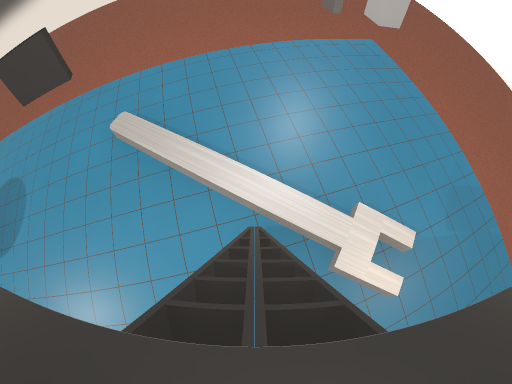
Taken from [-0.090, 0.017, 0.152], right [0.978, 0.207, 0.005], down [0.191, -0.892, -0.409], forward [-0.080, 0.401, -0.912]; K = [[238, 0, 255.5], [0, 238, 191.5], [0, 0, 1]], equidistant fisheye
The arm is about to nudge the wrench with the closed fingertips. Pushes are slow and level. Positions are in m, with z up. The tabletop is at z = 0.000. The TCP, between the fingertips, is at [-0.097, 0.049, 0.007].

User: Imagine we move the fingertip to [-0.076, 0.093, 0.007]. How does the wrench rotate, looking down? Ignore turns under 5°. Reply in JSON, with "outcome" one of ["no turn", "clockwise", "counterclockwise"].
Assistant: {"outcome": "counterclockwise"}
